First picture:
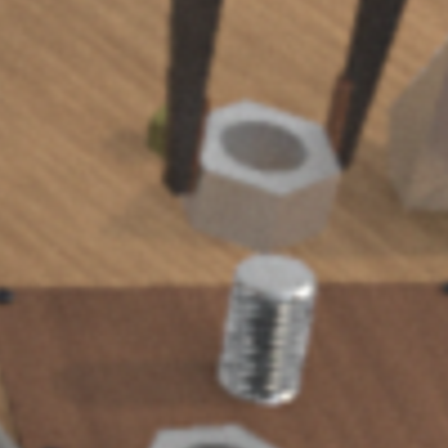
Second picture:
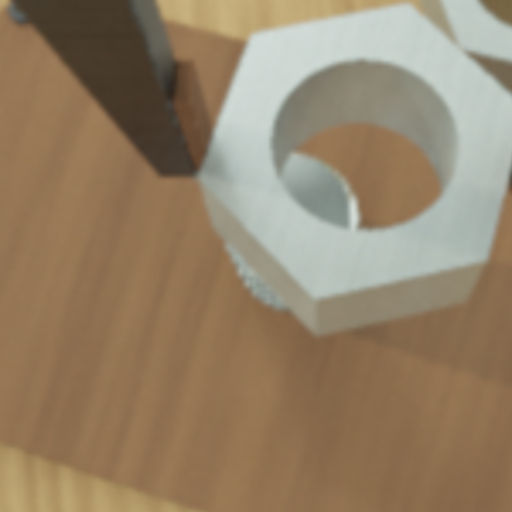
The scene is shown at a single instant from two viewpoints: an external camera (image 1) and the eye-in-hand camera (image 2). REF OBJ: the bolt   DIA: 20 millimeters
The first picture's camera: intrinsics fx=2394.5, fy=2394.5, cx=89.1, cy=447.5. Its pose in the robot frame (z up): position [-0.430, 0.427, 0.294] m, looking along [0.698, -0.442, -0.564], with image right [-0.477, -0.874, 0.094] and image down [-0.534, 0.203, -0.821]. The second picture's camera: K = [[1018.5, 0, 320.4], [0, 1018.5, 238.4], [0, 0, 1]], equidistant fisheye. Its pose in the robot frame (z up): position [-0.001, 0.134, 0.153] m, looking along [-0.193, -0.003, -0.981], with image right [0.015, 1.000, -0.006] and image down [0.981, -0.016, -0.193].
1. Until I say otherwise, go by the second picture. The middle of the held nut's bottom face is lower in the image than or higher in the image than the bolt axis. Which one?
lower
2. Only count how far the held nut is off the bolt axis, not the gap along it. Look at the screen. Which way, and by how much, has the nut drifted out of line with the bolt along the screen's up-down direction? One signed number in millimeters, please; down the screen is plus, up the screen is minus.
+2 mm
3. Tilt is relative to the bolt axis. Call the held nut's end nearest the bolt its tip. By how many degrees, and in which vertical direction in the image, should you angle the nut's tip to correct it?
8° up
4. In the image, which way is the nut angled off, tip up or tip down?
Tip down
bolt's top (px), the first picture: (276, 274)
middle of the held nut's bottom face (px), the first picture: (249, 206)
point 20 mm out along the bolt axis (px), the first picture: (288, 200)
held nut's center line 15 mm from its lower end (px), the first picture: (261, 153)
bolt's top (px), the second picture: (289, 217)
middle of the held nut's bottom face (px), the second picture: (359, 197)
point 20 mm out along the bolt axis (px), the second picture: (283, 182)
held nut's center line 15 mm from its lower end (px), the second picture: (364, 149)
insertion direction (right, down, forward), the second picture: [0.01, 0.19, 0.98]
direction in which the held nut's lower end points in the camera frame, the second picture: [0.00, 0.32, 0.95]
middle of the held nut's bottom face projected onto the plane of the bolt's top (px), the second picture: (355, 228)
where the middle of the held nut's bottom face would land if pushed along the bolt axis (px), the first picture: (238, 277)
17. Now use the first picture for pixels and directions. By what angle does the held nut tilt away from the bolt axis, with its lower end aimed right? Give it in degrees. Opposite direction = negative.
-4
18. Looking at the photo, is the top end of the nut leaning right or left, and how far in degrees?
Right, 4°
